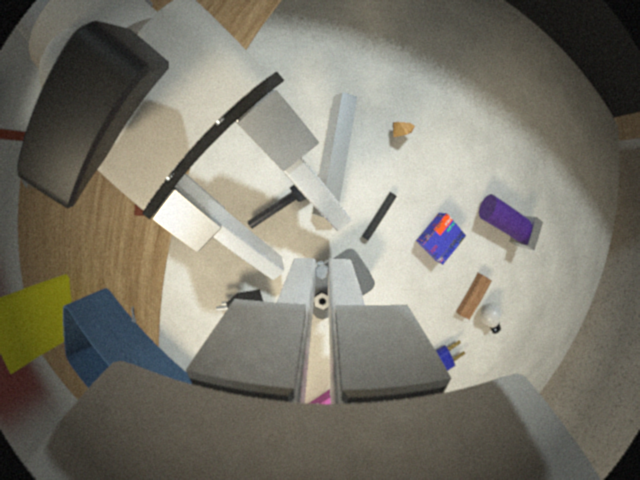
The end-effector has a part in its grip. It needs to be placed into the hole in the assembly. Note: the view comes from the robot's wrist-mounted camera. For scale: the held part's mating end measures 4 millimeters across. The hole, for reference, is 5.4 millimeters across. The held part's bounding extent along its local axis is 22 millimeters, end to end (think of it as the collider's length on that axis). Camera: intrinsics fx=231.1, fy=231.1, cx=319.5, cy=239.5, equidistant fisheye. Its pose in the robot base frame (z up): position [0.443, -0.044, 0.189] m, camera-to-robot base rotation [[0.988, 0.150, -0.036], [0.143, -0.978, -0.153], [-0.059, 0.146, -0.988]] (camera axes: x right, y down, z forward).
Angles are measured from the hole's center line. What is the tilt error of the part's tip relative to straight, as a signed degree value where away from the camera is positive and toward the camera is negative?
+5.4°
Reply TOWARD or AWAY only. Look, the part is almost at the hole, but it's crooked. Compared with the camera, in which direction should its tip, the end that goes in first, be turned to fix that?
TOWARD
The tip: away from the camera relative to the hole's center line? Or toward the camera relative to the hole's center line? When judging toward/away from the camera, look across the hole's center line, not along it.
toward
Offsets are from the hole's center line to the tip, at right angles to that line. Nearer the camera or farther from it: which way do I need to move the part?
Farther from it.
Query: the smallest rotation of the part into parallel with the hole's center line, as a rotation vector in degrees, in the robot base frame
[5, -5, 0]
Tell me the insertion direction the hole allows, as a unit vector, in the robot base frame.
[0.00, 0.00, -1.00]
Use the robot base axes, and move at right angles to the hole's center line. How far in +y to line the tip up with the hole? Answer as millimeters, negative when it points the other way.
-35.3
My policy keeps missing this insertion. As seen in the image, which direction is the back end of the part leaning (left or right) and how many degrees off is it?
Right, 4.6 degrees
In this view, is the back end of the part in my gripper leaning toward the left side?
No
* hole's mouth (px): [322, 301]
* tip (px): [320, 264]
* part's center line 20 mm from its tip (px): [321, 271]
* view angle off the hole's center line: 23.8°
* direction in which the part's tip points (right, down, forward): [-0.03, -0.07, 1.00]
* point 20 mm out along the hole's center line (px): [320, 313]
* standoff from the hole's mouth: 29.3 mm
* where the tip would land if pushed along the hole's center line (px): [322, 253]
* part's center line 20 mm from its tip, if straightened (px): [318, 274]
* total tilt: 7.0°
